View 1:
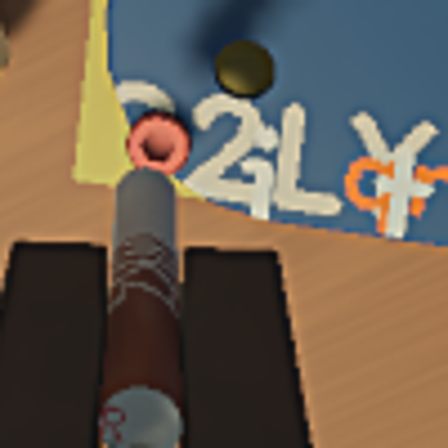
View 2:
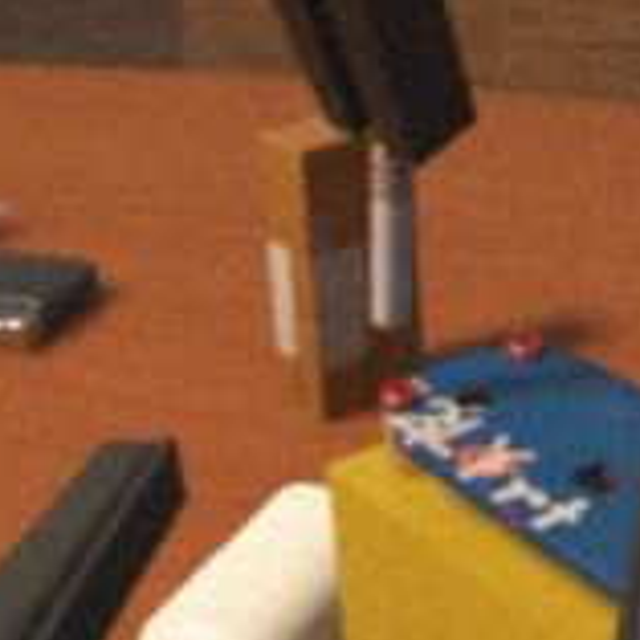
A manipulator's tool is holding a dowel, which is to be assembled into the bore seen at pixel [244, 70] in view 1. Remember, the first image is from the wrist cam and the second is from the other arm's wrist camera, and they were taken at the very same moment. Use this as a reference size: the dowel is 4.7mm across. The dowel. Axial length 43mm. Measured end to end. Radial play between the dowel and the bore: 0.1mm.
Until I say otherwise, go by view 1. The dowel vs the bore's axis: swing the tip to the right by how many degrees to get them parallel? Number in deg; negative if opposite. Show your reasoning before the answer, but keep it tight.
Tip at (145, 196)
30 mm back along its center line: (142, 341)
If it were straight, that would be at (97, 342)
The difference has a component of 42.7 px to the right
At about 15.93 px/mm, that's 42.7 / 15.93 = 2.7 mm
Its rear end leans asin(2.7 / 30) = 5° that way, so its tip points to the left
=> 5

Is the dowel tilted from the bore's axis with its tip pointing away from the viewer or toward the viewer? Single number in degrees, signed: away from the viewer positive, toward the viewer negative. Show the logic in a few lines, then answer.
If it were straight, the dowel would be seen about 19° from end-on
It's seen about 18° from end-on
Its rear end leans 19 - 18 = 1° toward the viewer, so its tip points away from the viewer
=> 1

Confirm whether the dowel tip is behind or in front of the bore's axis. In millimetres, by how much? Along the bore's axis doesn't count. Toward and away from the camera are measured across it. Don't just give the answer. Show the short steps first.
View 1: tip at (145, 196), bore at (244, 70)
View 2: tip at (391, 317), bore at (474, 401)
Let g be the gap along the axis, d the offset away from view 1's camera, and s the offset to the right in view 1
s ≈ -4.7 mm
In view 1 it looks 11.0 mm out along the axis: 0.26 g + 0.96 d + 0.05 s = 11.0
In view 2 it looks 10.6 mm out along the axis: 0.88 g - 0.22 d - 0.43 s = 10.6
Solving: g = 11.9 mm, d = 8.5 mm
=> behind, 8.5 mm

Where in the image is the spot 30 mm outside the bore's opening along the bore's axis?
(218, 184)

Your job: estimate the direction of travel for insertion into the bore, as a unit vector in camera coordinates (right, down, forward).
[0.17, -0.18, 0.97]

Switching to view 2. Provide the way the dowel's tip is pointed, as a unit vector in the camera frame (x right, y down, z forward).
[-0.10, 0.86, 0.50]

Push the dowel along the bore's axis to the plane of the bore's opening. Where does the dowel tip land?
(397, 403)

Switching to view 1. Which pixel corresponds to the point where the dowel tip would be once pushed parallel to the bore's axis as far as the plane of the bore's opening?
(160, 151)

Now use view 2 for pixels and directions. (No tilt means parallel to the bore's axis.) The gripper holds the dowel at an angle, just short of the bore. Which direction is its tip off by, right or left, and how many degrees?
Left, 4 degrees
